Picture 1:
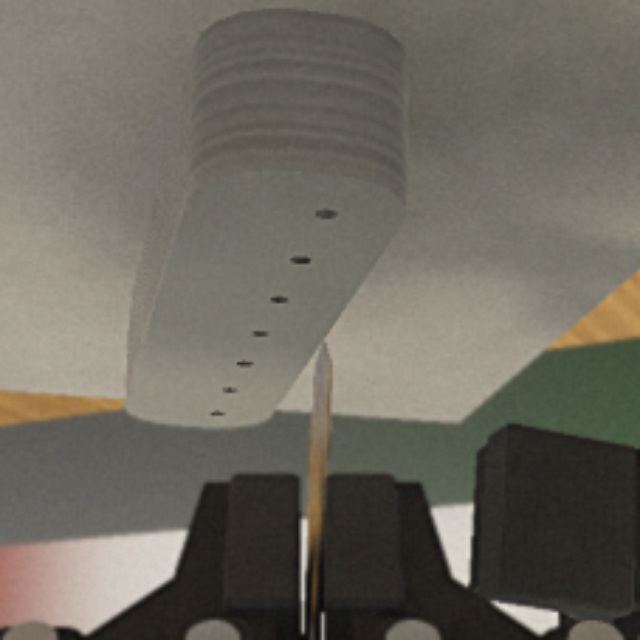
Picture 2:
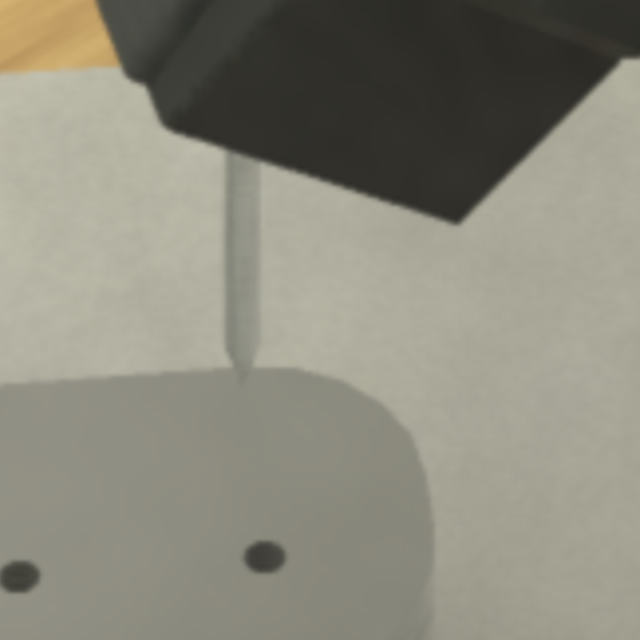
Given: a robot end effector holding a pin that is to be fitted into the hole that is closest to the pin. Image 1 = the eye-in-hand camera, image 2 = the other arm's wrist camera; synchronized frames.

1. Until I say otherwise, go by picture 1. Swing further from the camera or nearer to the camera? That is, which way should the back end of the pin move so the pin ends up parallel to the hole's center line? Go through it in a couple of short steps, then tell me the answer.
If it were straight, the pin would be seen about 71° from end-on
It's seen about 69° from end-on
Its back end leans 71 - 69 = 2° nearer to the camera, so its tip points further from the camera
Answer: further
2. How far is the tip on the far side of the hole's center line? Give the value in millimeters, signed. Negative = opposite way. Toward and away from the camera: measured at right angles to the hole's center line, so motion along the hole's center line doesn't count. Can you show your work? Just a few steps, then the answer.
Picture 1: tip at (324, 340), hole at (326, 214)
Picture 2: tip at (241, 382), hole at (264, 557)
Let g be the gap along the axis, d the offset away from picture 1's camera, and s the offset to the right in picture 1
s ≈ 0.0 mm
In picture 1 it looks 13.5 mm out along the axis: 0.91 g + 0.41 d = 13.5
In picture 2 it looks -0.9 mm across the axis (right is positive): -0.97 d + 0.26 s = -0.9
Solving: g = 14.4 mm, d = 0.9 mm
Answer: 0.9
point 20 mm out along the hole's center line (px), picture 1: (323, 388)
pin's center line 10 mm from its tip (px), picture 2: (242, 241)
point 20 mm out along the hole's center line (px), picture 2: (255, 303)
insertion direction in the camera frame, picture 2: [0.00, 0.75, 0.66]
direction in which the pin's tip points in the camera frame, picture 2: [-0.03, 0.78, 0.63]
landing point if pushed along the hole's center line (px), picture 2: (249, 561)
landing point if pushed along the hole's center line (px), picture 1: (326, 217)
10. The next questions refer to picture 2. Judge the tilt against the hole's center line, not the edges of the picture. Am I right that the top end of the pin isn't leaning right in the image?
No
